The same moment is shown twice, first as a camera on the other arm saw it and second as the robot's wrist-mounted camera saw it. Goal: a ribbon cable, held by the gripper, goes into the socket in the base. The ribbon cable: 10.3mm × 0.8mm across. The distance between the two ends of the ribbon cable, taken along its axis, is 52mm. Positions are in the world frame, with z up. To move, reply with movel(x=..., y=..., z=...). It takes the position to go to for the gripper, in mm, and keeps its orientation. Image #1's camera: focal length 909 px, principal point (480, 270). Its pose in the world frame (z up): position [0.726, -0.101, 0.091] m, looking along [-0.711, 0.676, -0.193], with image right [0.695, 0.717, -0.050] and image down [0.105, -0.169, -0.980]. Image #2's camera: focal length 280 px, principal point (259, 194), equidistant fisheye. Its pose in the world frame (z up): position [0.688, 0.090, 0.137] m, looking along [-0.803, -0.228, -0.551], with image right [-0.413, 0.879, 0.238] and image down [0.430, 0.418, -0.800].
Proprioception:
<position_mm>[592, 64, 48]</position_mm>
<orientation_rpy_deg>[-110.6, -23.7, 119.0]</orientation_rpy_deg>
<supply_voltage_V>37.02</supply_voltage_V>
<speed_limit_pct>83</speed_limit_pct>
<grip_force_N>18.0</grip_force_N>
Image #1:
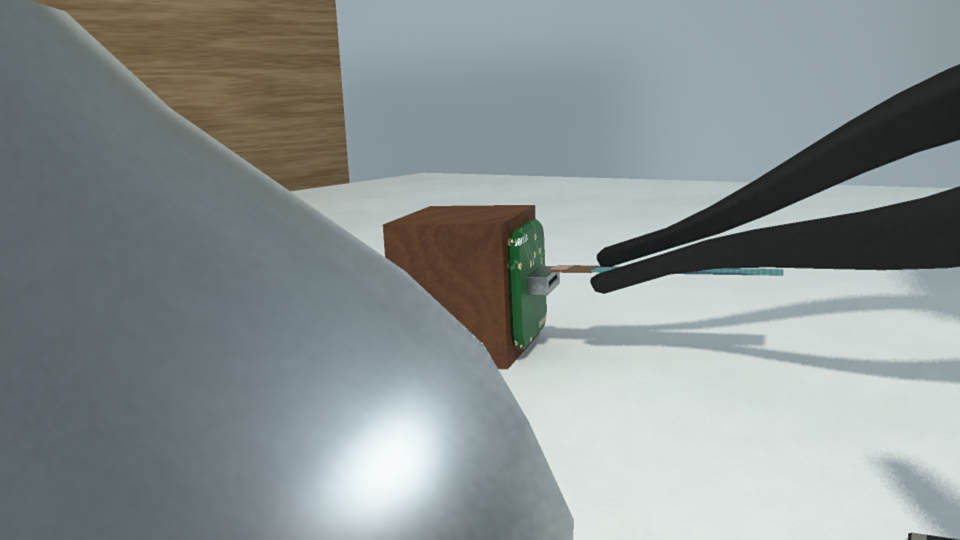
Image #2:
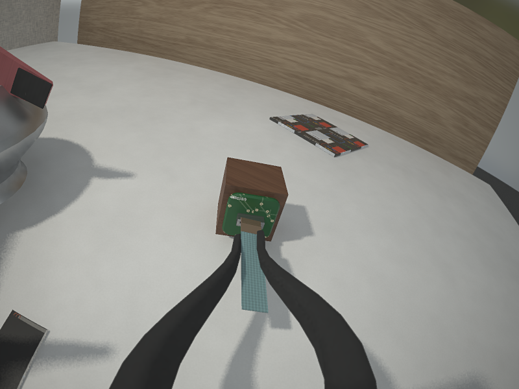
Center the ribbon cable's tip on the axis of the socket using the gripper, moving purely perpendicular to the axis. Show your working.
Now at [592, 64, 48]
Move by [0, 0, -3]
x: 592 + 0 = 592
y: 64 + 0 = 64
z: 48 - 3 = 45
Answer: movel(x=592, y=64, z=45)
